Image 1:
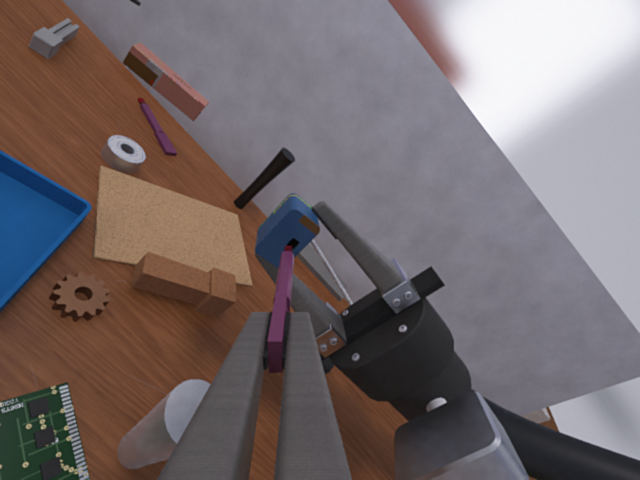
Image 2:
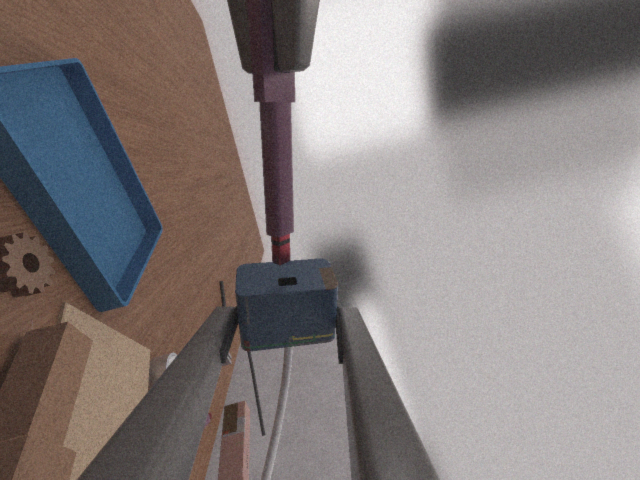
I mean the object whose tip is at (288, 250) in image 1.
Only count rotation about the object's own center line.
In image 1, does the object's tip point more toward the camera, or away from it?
Away

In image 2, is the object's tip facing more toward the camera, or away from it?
Away
